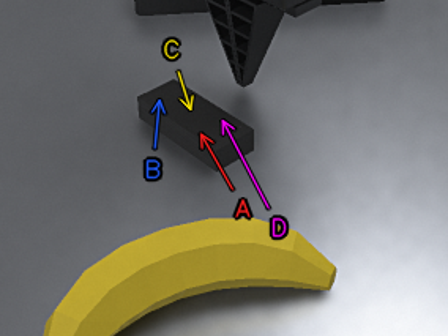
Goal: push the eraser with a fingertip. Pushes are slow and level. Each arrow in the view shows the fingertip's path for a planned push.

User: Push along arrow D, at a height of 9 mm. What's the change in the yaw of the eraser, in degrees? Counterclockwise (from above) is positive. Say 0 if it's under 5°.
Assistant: 13
